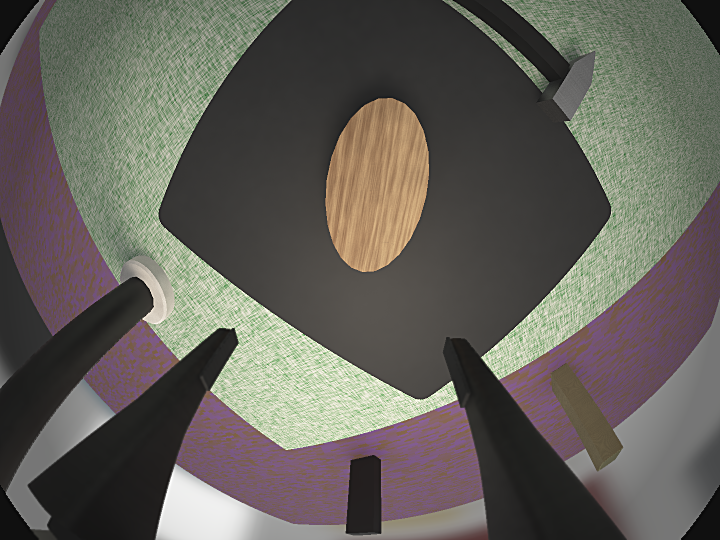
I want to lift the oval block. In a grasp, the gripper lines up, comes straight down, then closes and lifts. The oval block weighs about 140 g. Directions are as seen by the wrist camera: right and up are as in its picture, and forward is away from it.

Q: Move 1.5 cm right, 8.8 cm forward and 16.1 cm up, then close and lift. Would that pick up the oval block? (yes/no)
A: no
